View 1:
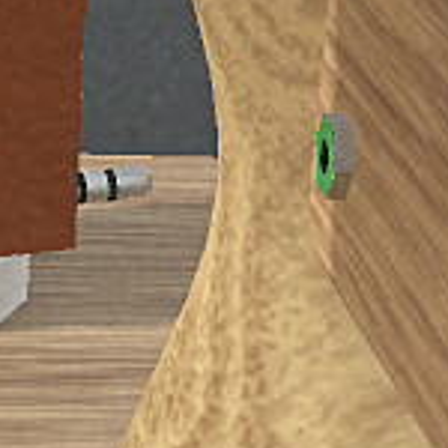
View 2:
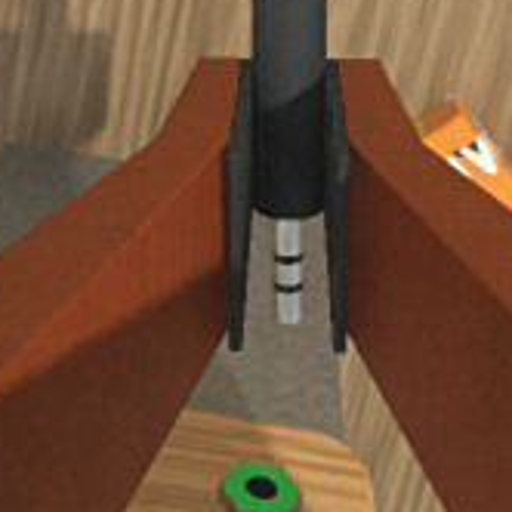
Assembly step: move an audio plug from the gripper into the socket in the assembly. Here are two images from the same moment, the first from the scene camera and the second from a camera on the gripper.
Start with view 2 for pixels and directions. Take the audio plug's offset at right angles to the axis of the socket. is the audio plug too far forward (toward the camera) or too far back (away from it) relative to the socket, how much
too far back, 2.9 mm
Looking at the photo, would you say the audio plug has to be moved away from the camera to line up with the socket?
No
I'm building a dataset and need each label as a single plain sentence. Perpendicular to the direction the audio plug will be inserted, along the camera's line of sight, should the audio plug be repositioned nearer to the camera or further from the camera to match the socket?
It should be repositioned nearer to the camera.
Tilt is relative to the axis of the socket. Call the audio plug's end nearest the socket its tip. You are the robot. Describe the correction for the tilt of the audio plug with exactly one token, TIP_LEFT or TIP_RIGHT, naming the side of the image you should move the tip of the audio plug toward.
TIP_LEFT
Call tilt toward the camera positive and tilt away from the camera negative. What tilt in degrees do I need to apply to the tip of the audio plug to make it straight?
-2°
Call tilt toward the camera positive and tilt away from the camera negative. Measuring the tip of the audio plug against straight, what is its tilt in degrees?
+2°
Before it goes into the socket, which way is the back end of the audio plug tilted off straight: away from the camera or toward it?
The back end is tilted 2° away from the camera.
